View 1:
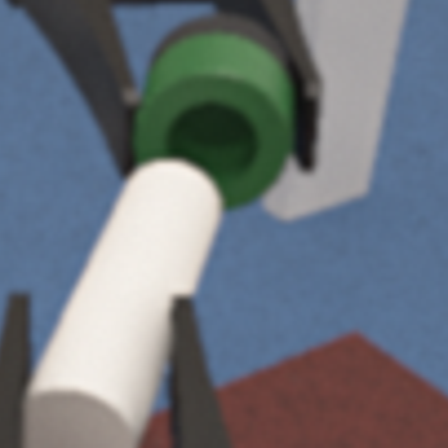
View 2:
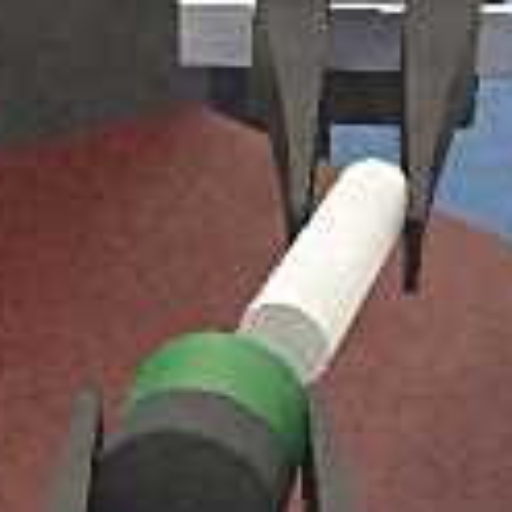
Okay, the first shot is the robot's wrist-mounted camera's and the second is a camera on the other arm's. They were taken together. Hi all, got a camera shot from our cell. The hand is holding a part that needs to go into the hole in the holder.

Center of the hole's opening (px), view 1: (211, 144)
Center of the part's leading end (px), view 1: (171, 206)
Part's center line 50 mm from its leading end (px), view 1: (87, 405)
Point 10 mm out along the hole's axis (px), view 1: (208, 173)
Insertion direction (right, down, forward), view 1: [0.09, -0.54, 0.84]
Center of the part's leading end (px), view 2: (282, 346)
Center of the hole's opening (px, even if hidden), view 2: (222, 410)
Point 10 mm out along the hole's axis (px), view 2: (237, 373)
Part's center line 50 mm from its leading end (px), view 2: (365, 212)
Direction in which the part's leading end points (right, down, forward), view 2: [-0.33, 0.51, -0.80]
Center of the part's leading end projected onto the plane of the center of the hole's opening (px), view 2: (256, 417)
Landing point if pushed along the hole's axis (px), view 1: (180, 145)
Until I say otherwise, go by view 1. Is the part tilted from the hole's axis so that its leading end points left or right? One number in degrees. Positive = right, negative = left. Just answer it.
7
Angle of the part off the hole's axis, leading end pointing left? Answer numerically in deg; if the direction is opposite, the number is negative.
-7
